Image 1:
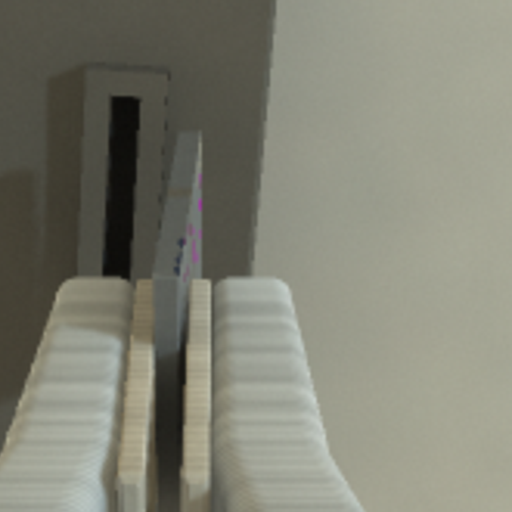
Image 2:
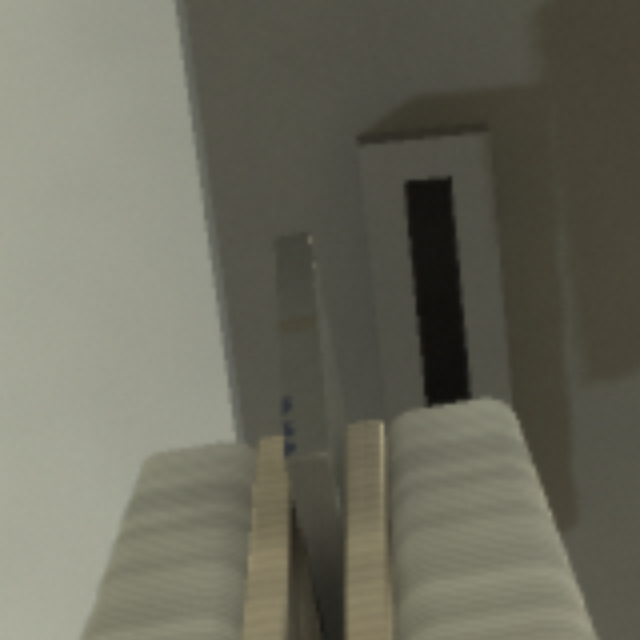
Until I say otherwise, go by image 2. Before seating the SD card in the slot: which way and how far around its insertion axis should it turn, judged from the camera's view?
clockwise 4°
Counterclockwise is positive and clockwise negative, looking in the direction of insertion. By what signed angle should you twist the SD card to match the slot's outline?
-4°
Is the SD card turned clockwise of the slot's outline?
No.
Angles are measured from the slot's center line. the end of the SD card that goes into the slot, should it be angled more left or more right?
right
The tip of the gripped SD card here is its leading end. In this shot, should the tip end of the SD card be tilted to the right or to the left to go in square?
It should be tilted to the right.
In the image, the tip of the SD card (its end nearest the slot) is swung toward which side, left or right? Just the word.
left
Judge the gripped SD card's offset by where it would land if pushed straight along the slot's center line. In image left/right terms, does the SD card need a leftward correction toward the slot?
No
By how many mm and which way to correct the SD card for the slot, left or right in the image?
7 mm right
